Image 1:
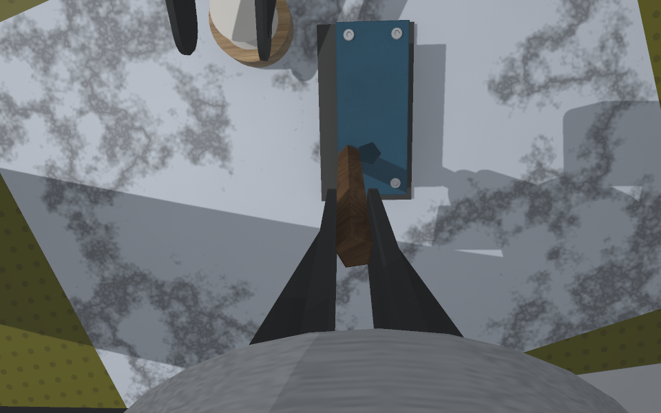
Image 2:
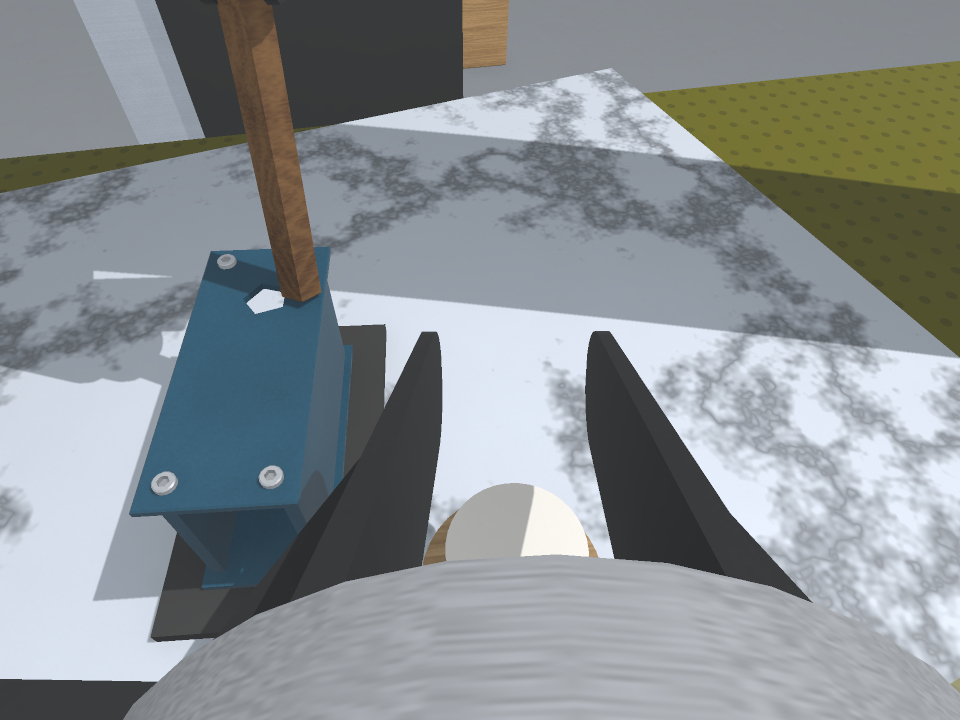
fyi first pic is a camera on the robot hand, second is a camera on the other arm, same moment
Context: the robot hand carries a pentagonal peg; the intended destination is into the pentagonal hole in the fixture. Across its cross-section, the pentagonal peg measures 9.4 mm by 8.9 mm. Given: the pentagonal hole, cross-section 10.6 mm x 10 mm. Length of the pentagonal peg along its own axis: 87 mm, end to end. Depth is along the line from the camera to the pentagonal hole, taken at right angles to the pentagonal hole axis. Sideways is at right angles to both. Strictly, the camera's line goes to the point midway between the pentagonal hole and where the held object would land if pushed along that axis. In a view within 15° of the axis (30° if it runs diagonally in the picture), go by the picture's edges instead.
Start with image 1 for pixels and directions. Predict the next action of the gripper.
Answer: Swing the pentagonal peg's back end 12° up in the image, pivoting on its tip. Twist it 27° clockwise, as seen from its back end. Move the pentagonal peg 9.0 mm right. Then push it straight in.
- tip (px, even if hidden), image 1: [349, 154]
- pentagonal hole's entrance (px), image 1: [369, 153]
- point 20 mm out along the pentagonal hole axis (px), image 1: [373, 156]
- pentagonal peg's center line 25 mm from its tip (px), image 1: [350, 172]
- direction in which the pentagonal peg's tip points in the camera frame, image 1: [0.03, -0.39, 0.92]
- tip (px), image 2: [302, 293]
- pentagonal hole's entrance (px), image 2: [265, 298]
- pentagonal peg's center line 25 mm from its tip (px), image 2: [283, 196]
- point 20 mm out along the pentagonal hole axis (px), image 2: [242, 233]
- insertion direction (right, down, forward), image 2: [-0.01, 0.63, 0.77]
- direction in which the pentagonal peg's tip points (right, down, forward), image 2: [-0.01, 0.78, 0.62]
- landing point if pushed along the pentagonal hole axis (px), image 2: [303, 295]
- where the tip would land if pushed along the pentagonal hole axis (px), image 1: [349, 154]
